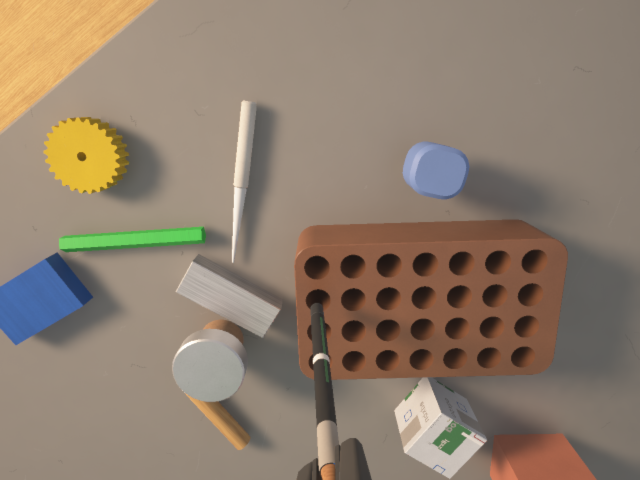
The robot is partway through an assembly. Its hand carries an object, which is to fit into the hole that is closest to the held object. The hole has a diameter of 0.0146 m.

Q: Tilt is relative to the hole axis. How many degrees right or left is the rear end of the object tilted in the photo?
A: 3° right.

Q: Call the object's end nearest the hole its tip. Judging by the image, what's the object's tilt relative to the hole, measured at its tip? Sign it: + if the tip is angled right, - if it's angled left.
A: -3°

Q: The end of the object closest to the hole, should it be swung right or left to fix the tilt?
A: It should be swung right.
